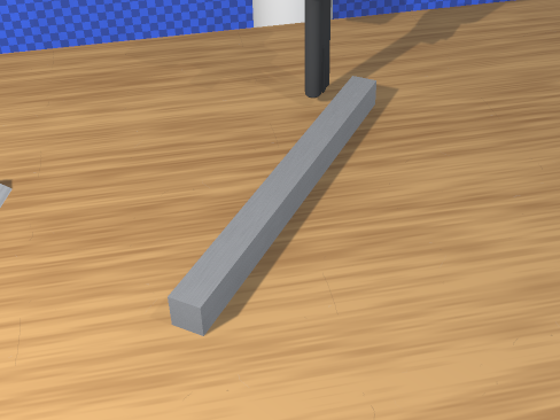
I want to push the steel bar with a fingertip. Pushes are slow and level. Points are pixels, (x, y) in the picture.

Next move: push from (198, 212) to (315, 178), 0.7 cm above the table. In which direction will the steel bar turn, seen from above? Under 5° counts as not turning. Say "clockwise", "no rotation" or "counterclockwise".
no rotation
